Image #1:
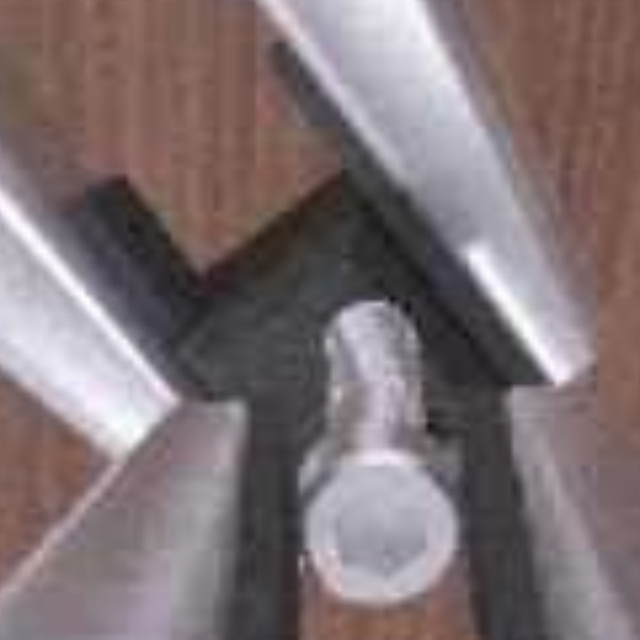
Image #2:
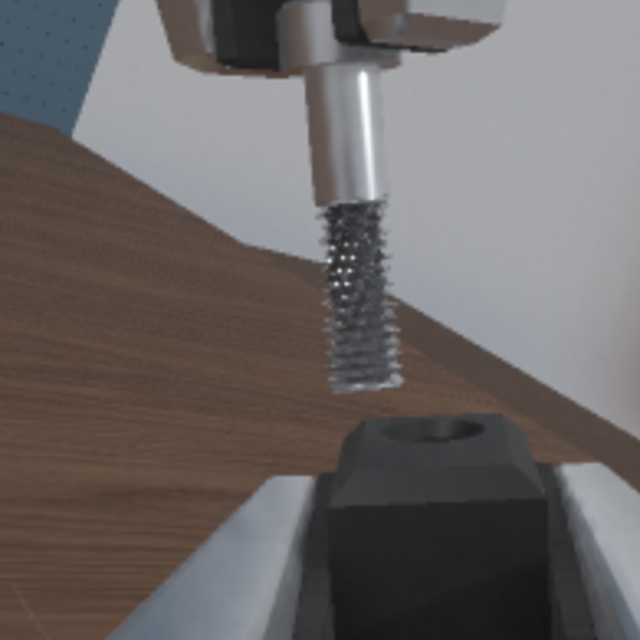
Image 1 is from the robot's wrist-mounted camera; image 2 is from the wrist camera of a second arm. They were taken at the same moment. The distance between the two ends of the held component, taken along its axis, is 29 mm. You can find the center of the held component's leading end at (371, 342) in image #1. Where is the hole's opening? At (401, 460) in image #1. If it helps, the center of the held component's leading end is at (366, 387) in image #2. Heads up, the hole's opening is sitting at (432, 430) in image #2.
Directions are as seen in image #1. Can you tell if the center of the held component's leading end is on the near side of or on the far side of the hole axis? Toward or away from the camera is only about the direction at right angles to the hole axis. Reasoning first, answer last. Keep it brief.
Image #1: tip at (371, 342), hole at (401, 460)
Image #2: tip at (366, 387), hole at (432, 430)
Let g be the gap along the axis, d the offset away from image #1's camera, and s the offset to the right in image #1
s ≈ -3.1 mm
In image #1 it looks -7.5 mm out along the axis: 0.36 g + 0.93 d + 0.02 s = -7.5
In image #2 it looks 3.5 mm out along the axis: 0.98 g + 0.15 d + 0.15 s = 3.5
Solving: g = 5.6 mm, d = -10.2 mm
Answer: Near side
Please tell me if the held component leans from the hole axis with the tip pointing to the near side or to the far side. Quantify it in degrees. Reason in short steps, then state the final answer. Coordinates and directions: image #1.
Tip at (371, 342)
20 mm back along its center line: (377, 463)
If it were straight, that would be at (353, 449)
The difference has a component of 11.2 px to the far side
At about 16.21 px/mm, that's 11.2 / 16.21 = 0.7 mm
Its tail end leans asin(0.7 / 20) = 2° that way, so its tip points to the near side
Answer: Near side, 2°
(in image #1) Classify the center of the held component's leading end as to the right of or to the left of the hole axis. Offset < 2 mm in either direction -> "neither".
Left
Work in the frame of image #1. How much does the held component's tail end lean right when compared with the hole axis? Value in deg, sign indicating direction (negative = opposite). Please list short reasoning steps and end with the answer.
Tip at (371, 342)
20 mm back along its center line: (377, 463)
If it were straight, that would be at (353, 449)
The difference has a component of 26.2 px right
At about 17.51 px/mm, that's 26.2 / 17.51 = 1.5 mm
Its tail end leans asin(1.5 / 20) = 4° that way, so its tip points left
Answer: +4
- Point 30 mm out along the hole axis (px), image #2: (416, 68)
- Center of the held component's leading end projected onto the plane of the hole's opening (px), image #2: (370, 457)
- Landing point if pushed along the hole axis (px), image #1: (376, 316)
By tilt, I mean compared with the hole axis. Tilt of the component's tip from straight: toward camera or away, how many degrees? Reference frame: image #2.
Toward, 4°
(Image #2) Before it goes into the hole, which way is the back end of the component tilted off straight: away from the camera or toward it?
The back end is tilted 4° away from the camera.
